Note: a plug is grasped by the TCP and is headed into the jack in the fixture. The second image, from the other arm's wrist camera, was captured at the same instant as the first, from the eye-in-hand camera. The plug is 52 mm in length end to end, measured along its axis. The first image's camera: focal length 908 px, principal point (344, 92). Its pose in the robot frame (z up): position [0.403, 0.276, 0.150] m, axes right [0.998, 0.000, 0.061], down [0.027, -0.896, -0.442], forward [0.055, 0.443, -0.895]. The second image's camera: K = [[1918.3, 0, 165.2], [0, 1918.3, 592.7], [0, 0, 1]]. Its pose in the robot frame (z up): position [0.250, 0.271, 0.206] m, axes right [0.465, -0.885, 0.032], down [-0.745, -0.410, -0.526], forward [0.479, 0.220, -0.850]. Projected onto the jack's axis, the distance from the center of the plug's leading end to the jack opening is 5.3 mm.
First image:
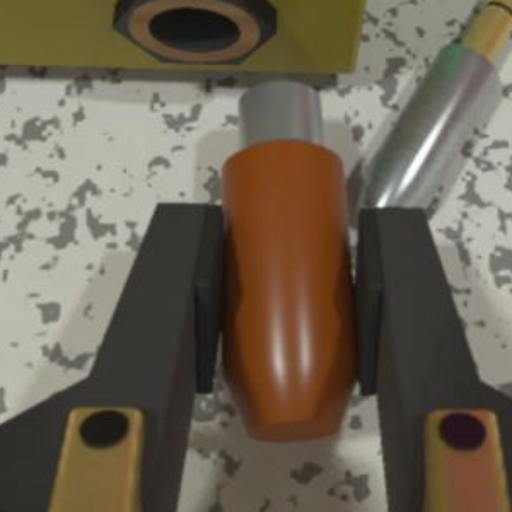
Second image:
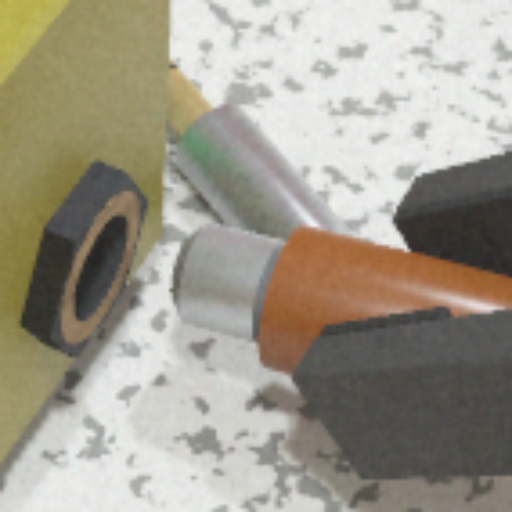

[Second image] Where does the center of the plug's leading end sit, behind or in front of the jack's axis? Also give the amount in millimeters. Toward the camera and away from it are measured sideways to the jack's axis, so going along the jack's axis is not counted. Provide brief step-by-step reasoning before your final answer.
The second image: tip at (185, 269), jack at (100, 268)
The first image: tip at (279, 93), jack at (194, 30)
Let g be the gap along the axis, d the offset away from the second image's camera, and s the offset downward in the second image
s ≈ -3.9 mm
In the second image it looks 10.1 mm out along the axis: 0.95 g + 0.32 d = 10.1
In the first image it looks 14.2 mm across the axis (right is positive): 0.71 d - 0.7 s = 14.2
Solving: g = 5.2 mm, d = 16.2 mm
So: behind, 16.2 mm

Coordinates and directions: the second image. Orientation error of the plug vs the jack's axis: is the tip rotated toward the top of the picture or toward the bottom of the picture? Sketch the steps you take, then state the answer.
Tip at (185, 269)
20 mm back along its center line: (330, 309)
If it were straight, that would be at (325, 328)
The difference has a component of 20.1 px toward the top of the picture
At about 8.04 px/mm, that's 20.1 / 8.04 = 2.5 mm
Its rear end leans asin(2.5 / 20) = 7° that way, so its tip points toward the bottom of the picture
So: down

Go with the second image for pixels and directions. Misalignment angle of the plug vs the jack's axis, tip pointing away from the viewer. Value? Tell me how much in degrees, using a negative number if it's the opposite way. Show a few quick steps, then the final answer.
If it were straight, the plug would be seen about 74° from end-on
It's seen about 71° from end-on
Its rear end leans 74 - 71 = 3° toward the viewer, so its tip points away from the viewer
So: 3

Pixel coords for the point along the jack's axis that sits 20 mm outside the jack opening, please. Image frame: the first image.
(184, 152)

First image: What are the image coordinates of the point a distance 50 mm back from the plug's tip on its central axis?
(293, 415)

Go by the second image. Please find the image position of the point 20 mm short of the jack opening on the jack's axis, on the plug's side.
(248, 330)

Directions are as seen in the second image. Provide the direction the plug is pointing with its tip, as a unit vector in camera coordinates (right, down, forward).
[-0.91, -0.30, 0.29]

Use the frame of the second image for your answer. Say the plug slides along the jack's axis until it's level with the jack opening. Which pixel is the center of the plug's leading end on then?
(149, 254)

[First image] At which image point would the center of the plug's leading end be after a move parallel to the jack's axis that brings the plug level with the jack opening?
(280, 65)
